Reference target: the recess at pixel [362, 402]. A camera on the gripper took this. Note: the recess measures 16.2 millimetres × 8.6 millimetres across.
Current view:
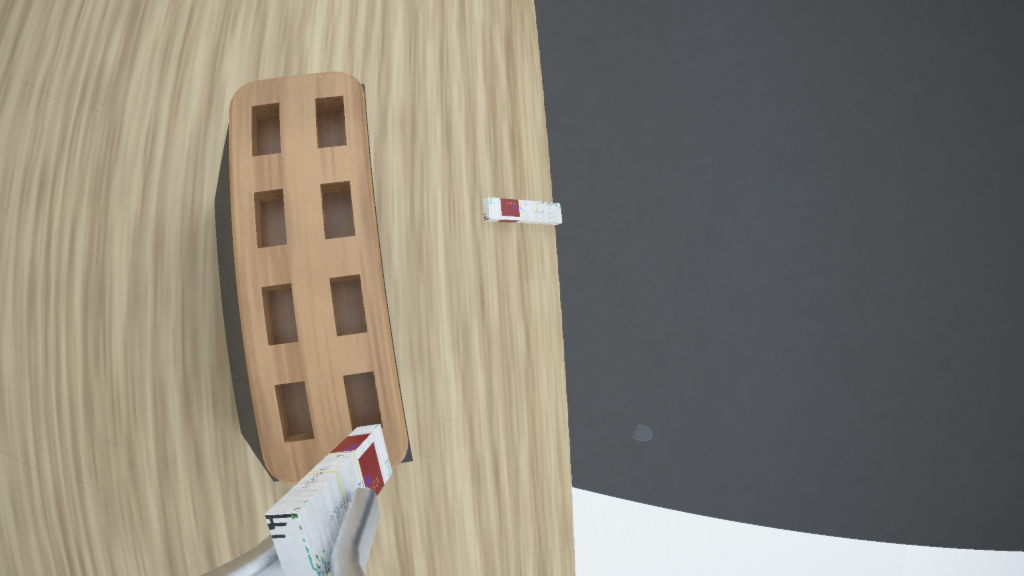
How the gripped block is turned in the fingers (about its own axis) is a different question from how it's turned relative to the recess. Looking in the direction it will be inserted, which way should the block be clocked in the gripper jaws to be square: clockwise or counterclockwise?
Clockwise
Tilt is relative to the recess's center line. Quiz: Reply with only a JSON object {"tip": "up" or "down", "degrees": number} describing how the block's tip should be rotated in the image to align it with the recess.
{"tip": "down", "degrees": 6}
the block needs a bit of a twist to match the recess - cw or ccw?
cw
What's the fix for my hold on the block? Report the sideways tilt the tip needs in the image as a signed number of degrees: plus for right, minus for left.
-16°
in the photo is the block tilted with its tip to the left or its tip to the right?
right
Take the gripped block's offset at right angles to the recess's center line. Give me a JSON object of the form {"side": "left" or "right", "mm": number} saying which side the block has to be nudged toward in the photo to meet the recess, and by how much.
{"side": "left", "mm": 2.9}
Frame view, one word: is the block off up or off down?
down
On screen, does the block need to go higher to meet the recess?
Yes
